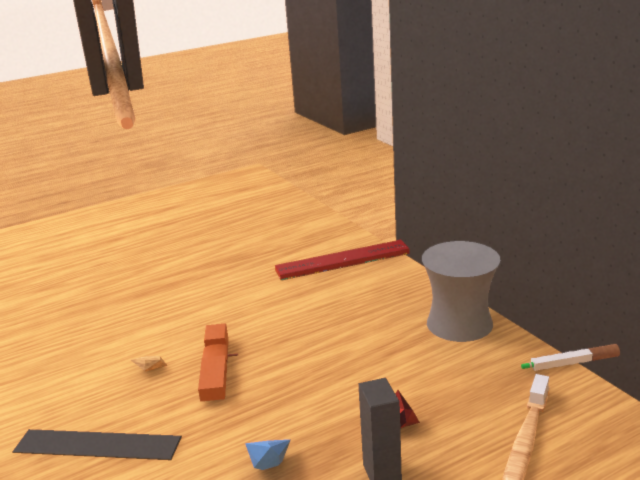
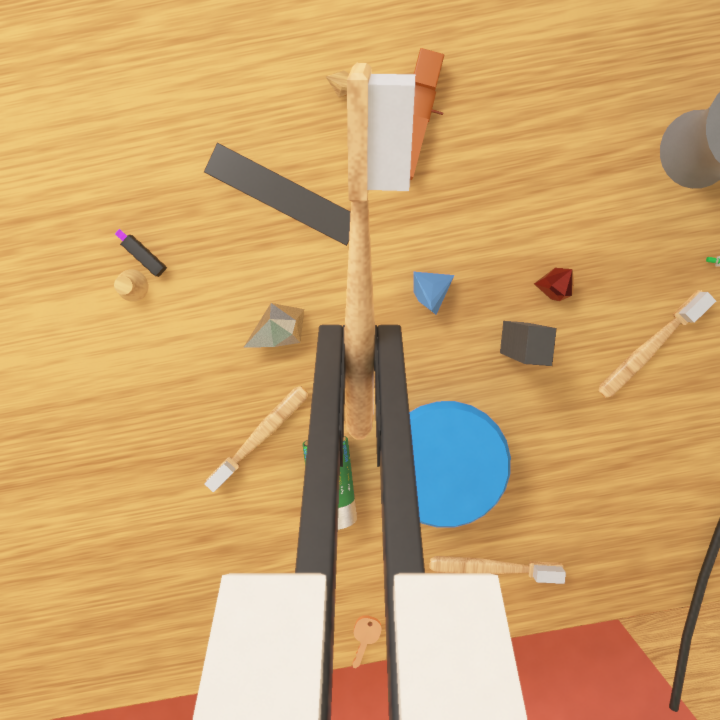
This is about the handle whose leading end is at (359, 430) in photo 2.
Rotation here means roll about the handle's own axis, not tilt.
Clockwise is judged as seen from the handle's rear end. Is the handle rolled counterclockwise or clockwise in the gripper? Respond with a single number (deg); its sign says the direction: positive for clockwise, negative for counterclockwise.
5
